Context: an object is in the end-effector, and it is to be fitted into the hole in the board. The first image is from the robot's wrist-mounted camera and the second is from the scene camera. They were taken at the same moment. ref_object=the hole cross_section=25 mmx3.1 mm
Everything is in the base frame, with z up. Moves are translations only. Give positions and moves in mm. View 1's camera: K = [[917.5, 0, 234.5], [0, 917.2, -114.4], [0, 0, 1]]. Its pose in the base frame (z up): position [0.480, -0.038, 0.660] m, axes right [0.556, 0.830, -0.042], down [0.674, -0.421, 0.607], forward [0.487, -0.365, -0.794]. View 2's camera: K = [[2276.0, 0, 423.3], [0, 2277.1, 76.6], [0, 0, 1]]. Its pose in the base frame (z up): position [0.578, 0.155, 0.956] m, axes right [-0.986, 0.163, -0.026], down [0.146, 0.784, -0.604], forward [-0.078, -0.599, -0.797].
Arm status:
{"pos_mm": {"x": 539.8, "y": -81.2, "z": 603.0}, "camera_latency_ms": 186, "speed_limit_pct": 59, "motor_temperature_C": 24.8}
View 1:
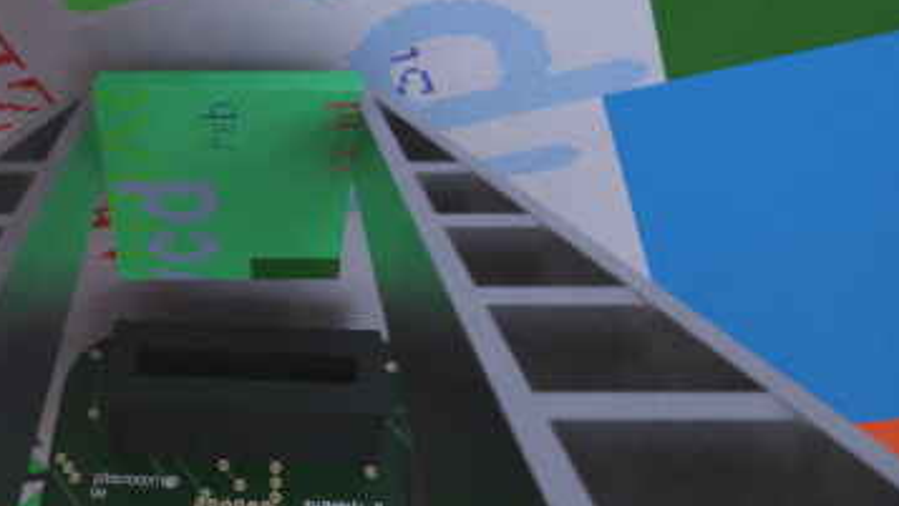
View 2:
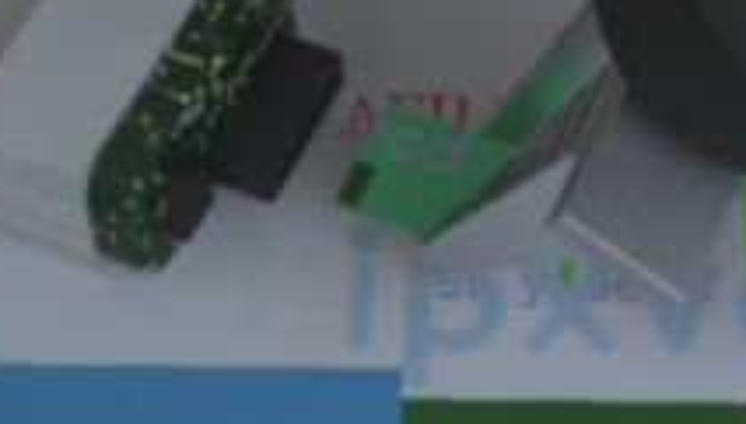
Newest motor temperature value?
24.8 C
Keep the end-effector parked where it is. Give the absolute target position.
{"x": 539.8, "y": -81.2, "z": 603.0}
